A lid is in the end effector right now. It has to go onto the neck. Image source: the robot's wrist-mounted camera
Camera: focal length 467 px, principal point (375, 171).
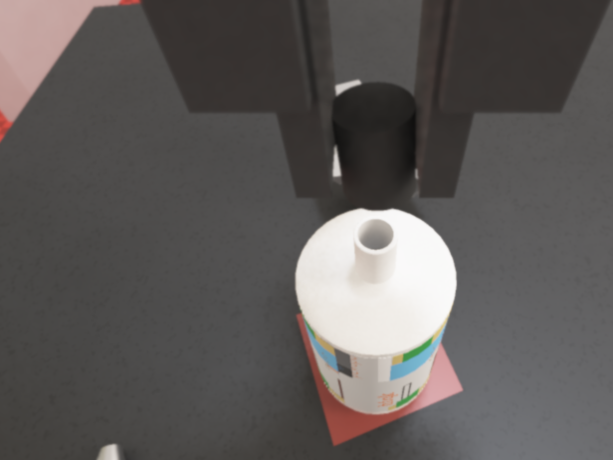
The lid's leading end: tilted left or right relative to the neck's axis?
Right

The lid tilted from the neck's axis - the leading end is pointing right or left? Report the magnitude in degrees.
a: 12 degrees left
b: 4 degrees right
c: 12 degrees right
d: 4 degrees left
b

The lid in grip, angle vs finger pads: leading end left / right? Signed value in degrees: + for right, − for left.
4

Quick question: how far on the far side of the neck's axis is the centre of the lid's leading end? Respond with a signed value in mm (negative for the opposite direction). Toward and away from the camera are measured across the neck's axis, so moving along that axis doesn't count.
-7.9

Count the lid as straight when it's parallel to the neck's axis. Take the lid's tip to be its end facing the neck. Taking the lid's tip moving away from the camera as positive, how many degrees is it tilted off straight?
-7°

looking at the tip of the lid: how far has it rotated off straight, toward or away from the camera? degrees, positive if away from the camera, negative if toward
-7°

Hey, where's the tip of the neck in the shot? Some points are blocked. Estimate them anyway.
(375, 233)

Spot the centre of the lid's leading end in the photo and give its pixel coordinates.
(379, 184)

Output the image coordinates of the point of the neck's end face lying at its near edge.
(375, 253)

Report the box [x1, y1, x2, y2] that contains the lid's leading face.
[343, 159, 416, 212]

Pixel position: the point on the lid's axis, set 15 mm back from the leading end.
(375, 131)

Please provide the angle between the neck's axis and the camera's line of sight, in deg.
32

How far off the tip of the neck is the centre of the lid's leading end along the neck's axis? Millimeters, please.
33.5 mm

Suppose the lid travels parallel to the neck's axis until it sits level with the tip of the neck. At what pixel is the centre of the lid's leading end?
(378, 258)
